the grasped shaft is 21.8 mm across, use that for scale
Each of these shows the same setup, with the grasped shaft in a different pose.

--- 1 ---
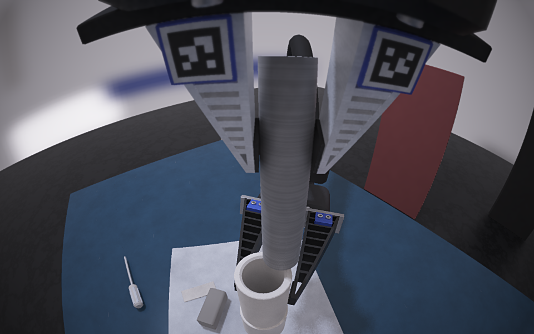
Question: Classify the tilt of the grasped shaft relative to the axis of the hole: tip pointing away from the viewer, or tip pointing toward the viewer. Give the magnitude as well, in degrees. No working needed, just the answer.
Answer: toward, 1 deg
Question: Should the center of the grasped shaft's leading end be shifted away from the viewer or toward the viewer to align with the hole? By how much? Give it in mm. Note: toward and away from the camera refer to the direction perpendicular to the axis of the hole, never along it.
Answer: toward, 12.3 mm
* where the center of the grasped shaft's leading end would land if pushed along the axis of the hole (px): (280, 257)
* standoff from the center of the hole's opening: 1.8 mm

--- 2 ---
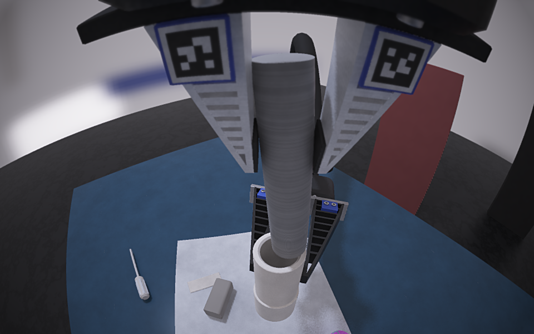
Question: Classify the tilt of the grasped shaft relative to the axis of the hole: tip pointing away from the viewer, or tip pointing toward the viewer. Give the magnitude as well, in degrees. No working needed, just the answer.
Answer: away, 6 deg
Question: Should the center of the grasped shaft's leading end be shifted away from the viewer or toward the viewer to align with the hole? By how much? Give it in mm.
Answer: toward, 4.8 mm
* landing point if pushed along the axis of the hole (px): (289, 245)
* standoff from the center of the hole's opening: 1.6 mm

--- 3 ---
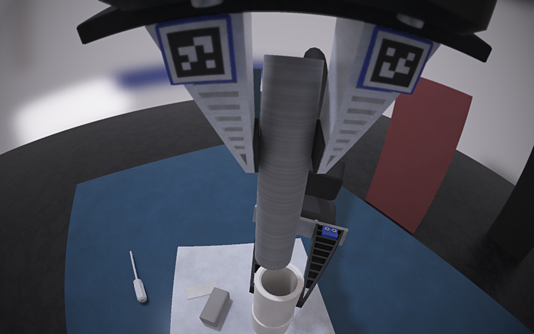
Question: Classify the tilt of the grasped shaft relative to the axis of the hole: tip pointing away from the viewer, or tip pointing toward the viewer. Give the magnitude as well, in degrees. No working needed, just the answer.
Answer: toward, 1 deg
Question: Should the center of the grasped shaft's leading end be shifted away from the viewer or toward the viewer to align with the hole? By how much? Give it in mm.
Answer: toward, 2.6 mm
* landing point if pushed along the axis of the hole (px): (270, 274)
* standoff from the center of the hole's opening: 22.0 mm

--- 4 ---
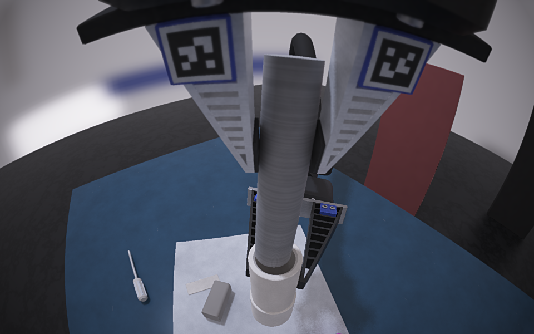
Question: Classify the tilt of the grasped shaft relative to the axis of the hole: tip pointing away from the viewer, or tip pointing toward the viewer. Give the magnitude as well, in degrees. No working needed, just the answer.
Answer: 0 deg
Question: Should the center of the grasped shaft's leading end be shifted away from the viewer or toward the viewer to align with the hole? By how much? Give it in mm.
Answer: toward, 2.2 mm
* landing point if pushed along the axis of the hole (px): (272, 253)
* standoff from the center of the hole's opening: 1.5 mm

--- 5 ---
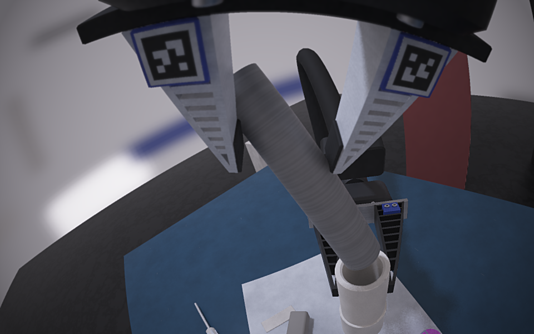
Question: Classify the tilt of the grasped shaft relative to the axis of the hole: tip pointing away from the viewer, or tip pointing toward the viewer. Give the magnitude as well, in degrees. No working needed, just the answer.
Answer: toward, 2 deg
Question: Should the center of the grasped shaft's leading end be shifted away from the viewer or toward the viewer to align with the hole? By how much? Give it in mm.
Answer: toward, 0.3 mm
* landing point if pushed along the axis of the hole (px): (362, 266)
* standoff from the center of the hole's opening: 12.1 mm

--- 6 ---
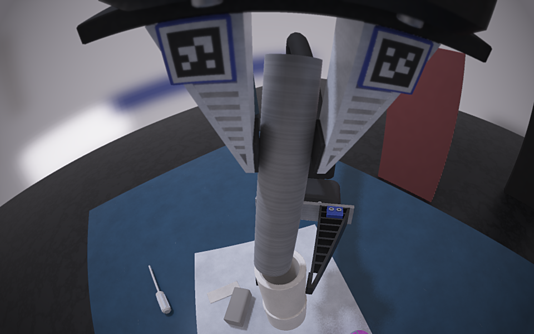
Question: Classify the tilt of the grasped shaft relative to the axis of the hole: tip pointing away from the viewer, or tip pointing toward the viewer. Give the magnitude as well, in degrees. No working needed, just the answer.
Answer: toward, 5 deg
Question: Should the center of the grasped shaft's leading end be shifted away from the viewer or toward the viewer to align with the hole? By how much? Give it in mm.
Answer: away, 3.1 mm
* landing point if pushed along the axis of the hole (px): (274, 272)
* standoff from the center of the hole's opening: 12.0 mm

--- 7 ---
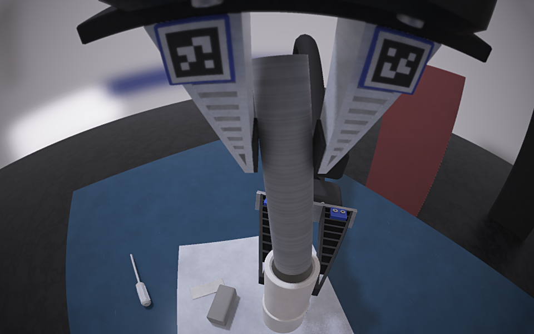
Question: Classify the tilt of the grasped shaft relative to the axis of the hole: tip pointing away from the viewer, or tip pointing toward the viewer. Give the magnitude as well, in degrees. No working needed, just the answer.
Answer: toward, 4 deg
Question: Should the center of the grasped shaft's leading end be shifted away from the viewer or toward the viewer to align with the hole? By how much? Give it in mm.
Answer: toward, 1.9 mm
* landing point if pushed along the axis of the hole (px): (292, 262)
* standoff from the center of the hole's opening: 1.7 mm

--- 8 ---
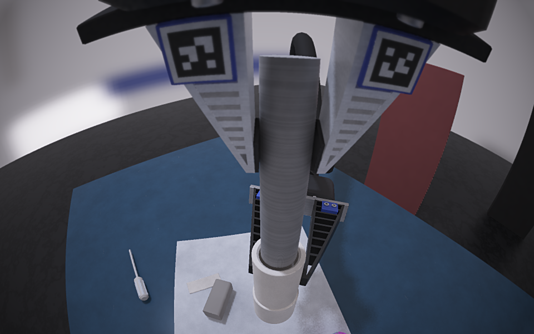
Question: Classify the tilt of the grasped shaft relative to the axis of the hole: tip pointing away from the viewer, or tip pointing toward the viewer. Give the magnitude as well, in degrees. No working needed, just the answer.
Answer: 0 deg
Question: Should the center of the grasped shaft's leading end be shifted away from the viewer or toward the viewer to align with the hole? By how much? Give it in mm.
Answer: 0.0 mm
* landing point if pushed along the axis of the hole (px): (278, 252)
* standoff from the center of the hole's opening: 0.1 mm
